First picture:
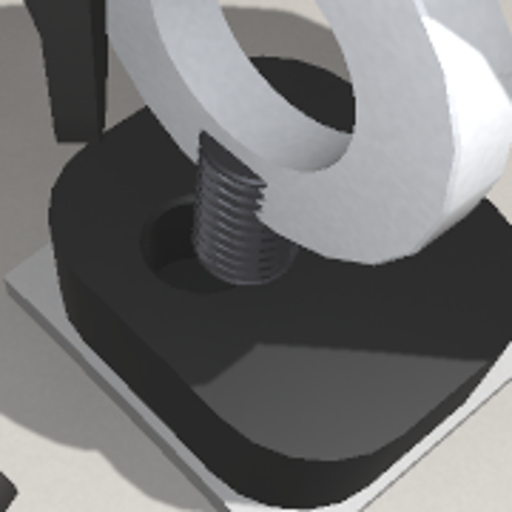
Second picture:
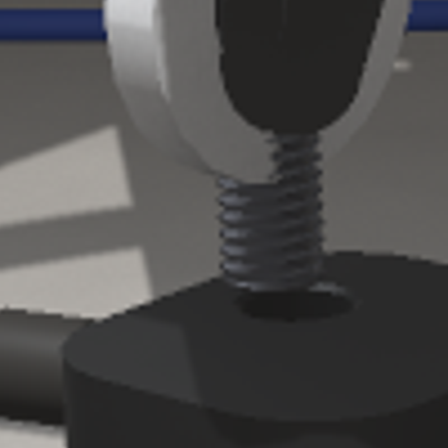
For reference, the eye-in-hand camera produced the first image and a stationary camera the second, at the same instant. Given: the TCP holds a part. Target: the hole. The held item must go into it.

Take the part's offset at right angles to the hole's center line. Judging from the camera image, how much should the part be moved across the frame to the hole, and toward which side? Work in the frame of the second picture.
2.1 mm toward the right

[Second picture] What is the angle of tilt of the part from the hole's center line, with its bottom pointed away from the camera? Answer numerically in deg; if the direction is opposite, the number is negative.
0

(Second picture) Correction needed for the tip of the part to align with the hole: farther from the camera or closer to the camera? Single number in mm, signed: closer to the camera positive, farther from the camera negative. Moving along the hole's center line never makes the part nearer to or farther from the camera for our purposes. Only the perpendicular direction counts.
-4.1

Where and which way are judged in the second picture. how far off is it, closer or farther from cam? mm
closer, 4.1 mm
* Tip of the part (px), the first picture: (244, 245)
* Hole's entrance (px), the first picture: (201, 242)
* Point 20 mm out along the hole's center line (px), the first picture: (212, 111)
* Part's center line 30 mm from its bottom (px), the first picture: (280, 15)
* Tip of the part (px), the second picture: (273, 278)
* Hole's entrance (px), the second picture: (296, 301)
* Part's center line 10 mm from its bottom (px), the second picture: (269, 174)
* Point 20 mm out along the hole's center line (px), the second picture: (289, 96)
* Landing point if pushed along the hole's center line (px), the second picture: (274, 315)
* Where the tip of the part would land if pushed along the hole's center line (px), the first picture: (241, 265)

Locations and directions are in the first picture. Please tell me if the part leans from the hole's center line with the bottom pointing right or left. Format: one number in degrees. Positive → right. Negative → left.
0
